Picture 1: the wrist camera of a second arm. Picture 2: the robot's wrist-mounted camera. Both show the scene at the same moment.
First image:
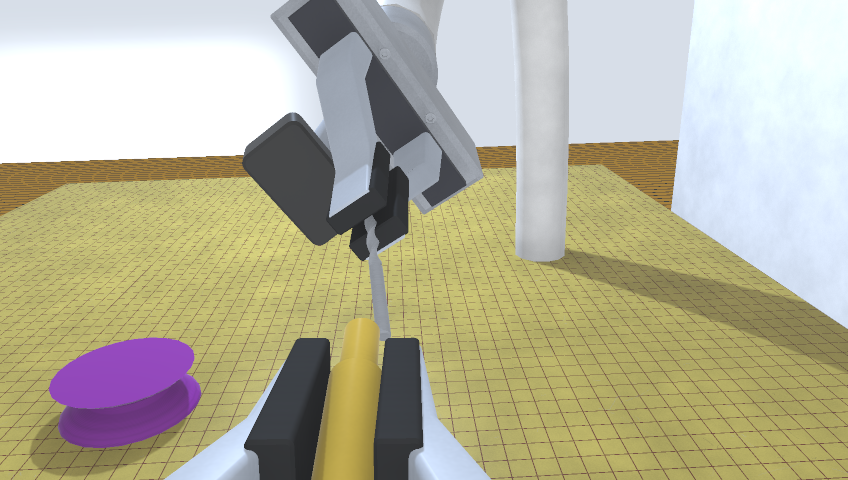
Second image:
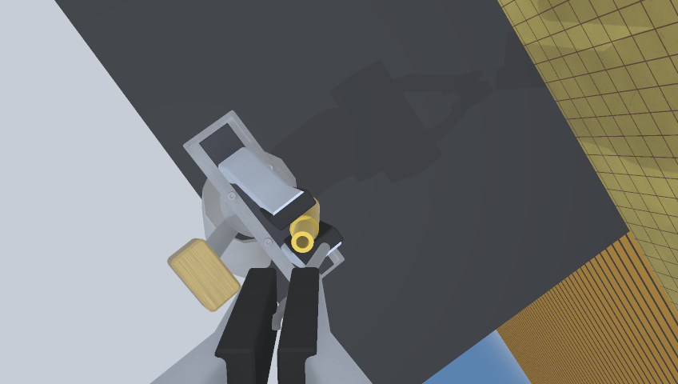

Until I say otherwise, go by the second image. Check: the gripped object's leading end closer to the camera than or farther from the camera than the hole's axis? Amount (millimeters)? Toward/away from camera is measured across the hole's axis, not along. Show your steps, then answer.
The second image: leading end at [325, 247], hole at [302, 242]
The first image: leading end at [383, 337], hole at [362, 332]
Let g be the gap along the axis, d the offset away from the second image's camera, and s the offset to the right in the second image
s ≈ 7.4 mm
In the second image it looks 0.7 mm out along the axis: 0.32 g + 0.95 d - 0.07 s = 0.7
In the first image it looks -0.6 mm out along the axis: 0.6 g + 0.59 d - 0.54 s = -0.6
Solving: g = 6.6 mm, d = -0.9 mm
Answer: closer, 0.9 mm
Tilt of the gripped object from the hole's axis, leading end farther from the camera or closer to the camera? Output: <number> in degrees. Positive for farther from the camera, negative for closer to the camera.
-1
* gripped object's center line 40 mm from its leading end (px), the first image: [371, 227]
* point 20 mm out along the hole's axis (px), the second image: [299, 263]
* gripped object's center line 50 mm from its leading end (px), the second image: [276, 321]
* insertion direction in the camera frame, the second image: [-0.03, -0.21, 0.98]
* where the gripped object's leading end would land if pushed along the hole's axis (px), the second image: [325, 241]
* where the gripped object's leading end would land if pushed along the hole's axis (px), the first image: [382, 355]
